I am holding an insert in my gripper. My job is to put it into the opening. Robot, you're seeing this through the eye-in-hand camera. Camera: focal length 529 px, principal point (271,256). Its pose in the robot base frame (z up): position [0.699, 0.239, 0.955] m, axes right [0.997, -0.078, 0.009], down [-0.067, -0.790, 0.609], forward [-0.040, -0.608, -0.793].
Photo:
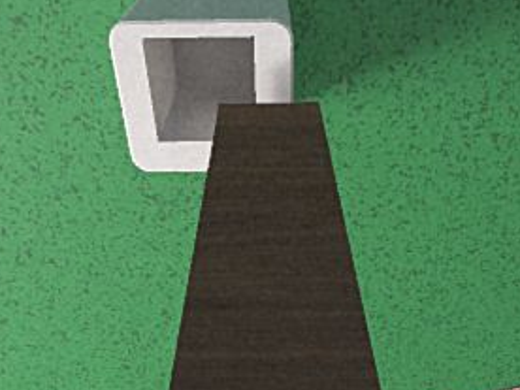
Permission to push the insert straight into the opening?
Not yet. Shift the insert 26.9 mm left and 13.1 mm closer to the camera. Then push it straight in.
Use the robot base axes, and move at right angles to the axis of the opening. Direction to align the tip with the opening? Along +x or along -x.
-x
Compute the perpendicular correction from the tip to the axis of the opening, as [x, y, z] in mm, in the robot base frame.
[-23.4, 18.6, 0.0]
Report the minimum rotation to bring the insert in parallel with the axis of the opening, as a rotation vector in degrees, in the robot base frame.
[0, 0, 0]
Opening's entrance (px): (202,92)
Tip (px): (269,148)
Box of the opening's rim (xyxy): [141, 36, 257, 142]
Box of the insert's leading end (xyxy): [219, 101, 319, 190]
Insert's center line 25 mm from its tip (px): (270,182)
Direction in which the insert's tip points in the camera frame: [-0.01, -0.61, 0.79]
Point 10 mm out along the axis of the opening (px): (200,102)
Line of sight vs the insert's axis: 26°
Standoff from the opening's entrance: 12.9 mm
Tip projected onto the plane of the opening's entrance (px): (269,133)
